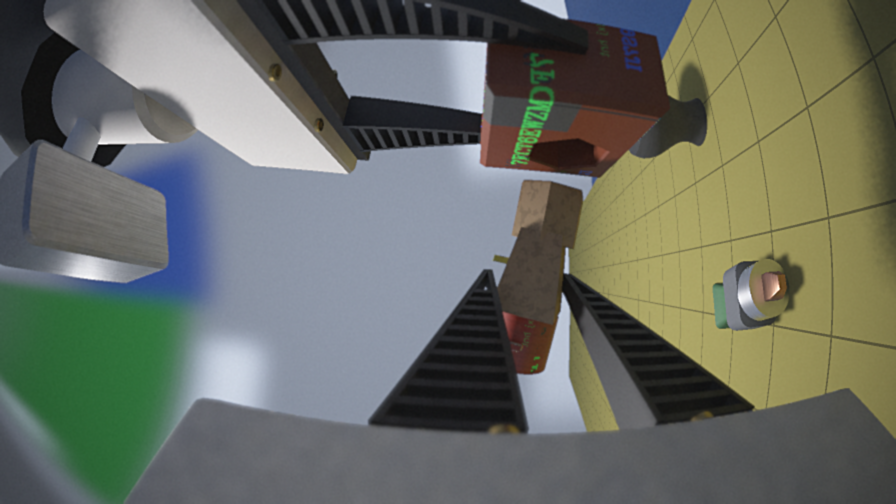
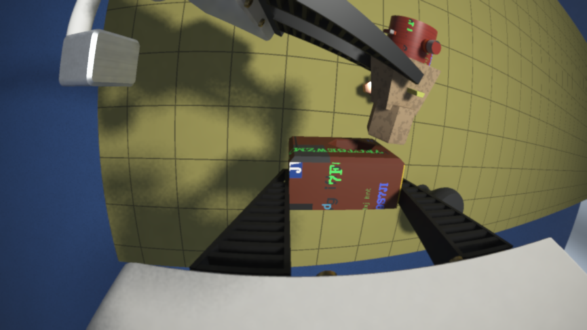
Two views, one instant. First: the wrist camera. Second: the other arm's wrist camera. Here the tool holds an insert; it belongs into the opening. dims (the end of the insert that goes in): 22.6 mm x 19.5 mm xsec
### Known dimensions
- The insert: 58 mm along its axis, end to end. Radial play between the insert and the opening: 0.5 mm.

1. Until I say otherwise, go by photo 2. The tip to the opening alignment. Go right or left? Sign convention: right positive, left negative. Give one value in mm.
-16.1
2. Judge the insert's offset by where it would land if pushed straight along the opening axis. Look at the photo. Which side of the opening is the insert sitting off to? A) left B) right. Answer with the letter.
B
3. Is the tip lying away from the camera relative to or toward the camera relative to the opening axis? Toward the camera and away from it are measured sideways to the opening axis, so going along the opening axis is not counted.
away
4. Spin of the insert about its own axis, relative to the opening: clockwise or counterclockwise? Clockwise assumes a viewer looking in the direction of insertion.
counterclockwise
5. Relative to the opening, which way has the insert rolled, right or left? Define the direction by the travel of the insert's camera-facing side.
right
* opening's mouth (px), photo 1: (567, 155)
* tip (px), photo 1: (554, 187)
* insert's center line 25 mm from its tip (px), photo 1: (539, 263)
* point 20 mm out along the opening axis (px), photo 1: (566, 224)
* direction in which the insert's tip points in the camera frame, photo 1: [0.20, -0.98, -0.06]
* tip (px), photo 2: (384, 136)
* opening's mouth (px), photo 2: (352, 144)
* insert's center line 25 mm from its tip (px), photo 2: (399, 89)
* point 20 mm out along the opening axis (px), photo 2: (355, 103)
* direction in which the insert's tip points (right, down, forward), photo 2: [-0.18, 0.88, 0.44]
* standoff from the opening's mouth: 4.5 mm
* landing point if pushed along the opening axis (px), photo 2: (383, 145)
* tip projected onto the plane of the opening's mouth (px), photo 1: (554, 174)
